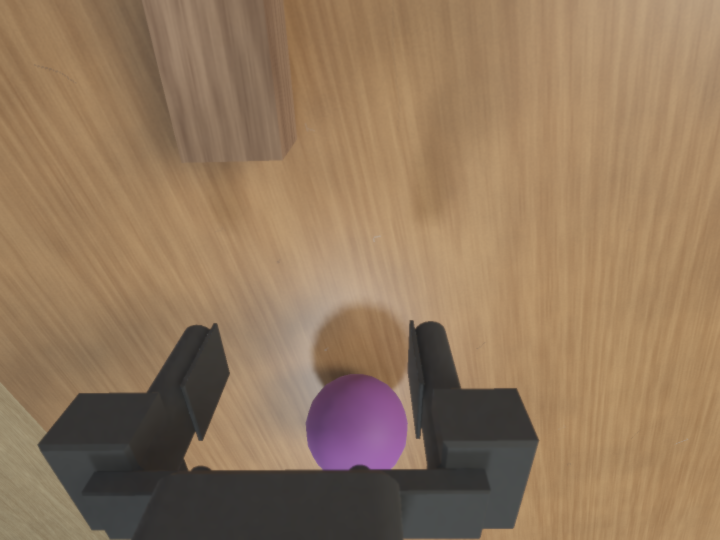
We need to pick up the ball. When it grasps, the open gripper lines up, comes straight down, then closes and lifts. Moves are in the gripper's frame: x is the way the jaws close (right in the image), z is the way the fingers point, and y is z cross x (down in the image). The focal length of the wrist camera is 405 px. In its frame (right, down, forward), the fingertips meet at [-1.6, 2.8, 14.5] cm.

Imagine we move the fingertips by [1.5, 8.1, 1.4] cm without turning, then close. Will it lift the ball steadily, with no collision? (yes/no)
yes

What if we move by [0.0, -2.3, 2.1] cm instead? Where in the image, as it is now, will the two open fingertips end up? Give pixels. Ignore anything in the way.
[229, 263] and [405, 260]

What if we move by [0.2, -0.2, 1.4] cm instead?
[240, 320] and [411, 317]
